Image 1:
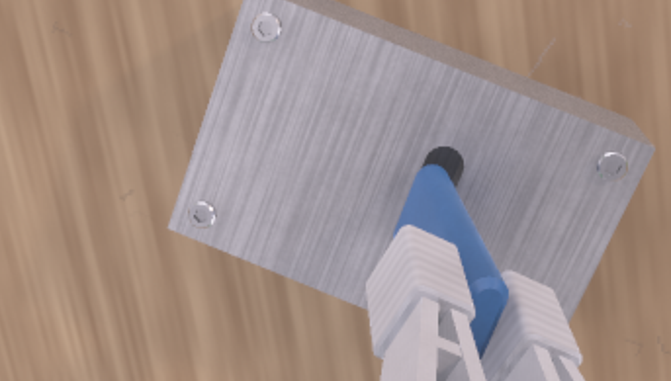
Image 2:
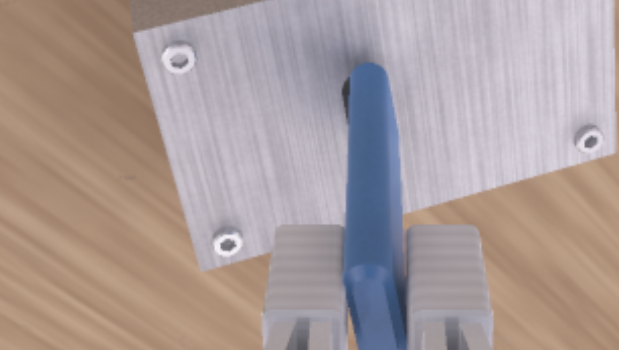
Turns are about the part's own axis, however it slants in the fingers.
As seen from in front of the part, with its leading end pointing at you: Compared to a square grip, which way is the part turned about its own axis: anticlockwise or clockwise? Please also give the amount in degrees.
Clockwise, 9 deg
